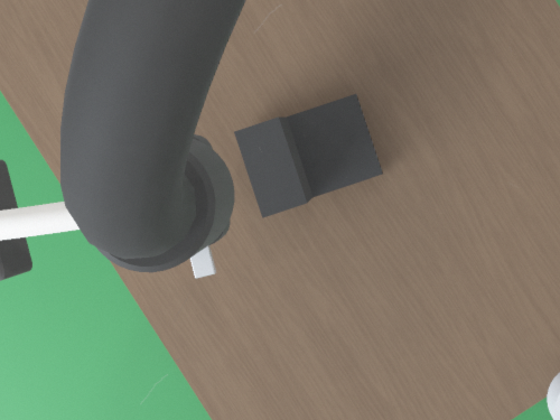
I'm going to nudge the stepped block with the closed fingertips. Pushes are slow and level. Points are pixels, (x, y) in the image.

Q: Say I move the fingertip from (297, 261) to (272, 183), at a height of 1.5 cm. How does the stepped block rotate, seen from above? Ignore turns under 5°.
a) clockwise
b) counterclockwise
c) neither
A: a
